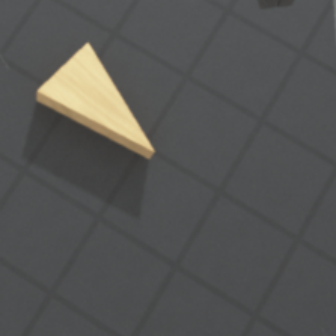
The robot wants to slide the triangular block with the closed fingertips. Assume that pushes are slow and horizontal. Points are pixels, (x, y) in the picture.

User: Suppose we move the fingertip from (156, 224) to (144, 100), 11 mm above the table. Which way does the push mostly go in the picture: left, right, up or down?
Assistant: up

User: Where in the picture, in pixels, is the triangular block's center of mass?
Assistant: (91, 99)

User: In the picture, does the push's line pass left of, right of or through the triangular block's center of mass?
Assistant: Right of it

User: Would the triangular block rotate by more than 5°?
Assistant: Yes
